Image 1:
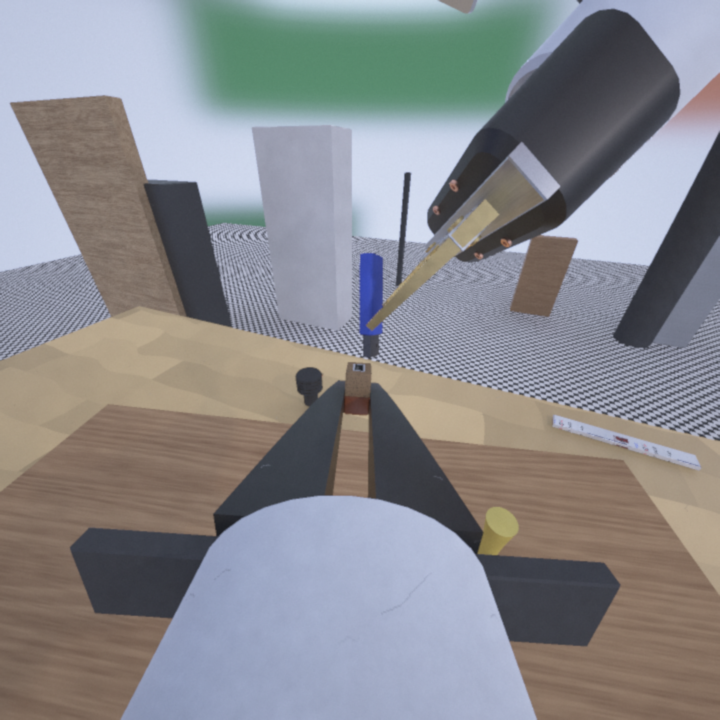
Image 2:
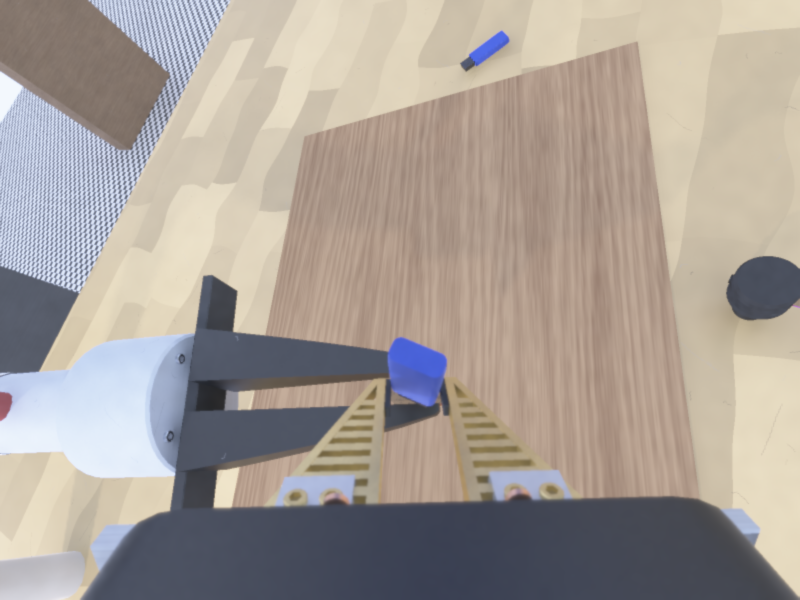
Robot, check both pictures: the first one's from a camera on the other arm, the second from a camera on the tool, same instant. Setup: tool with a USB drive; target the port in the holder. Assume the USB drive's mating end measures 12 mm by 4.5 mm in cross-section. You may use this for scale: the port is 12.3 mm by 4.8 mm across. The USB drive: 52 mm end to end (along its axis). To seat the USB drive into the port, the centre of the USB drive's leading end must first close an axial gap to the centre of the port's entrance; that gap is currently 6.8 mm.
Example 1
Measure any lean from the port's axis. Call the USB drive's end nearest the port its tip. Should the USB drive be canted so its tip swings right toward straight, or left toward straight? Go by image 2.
Right
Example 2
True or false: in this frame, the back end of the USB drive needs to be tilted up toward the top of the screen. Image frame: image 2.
False
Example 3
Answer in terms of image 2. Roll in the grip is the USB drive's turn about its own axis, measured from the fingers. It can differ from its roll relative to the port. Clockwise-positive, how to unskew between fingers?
-25°
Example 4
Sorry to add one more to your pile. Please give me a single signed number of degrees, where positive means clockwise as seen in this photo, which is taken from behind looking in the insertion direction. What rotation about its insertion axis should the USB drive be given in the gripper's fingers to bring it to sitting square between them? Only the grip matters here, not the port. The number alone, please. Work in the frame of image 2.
-25
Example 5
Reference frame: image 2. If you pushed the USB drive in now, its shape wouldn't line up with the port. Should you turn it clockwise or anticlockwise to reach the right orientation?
Turn it anticlockwise.
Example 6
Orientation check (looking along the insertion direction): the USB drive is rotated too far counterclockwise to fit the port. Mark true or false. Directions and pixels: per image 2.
False
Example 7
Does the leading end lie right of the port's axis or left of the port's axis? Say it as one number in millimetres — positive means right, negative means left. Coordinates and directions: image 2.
0.1
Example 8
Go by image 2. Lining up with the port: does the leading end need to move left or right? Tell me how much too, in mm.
left, 0.1 mm
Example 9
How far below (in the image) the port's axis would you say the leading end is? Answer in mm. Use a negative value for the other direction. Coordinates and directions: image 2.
6.1
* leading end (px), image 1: [371, 356]
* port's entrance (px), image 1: [359, 367]
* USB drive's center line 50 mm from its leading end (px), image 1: [371, 260]
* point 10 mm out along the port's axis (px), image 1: [360, 349]
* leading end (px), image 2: [414, 396]
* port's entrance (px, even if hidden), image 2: [415, 383]
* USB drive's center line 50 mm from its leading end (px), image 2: [417, 359]
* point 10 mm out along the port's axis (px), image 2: [413, 379]
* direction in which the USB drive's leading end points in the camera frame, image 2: [0.00, 0.40, 0.92]
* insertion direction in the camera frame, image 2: [0.09, 0.33, 0.94]
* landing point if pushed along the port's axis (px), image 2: [415, 398]
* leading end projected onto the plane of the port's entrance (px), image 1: [370, 368]
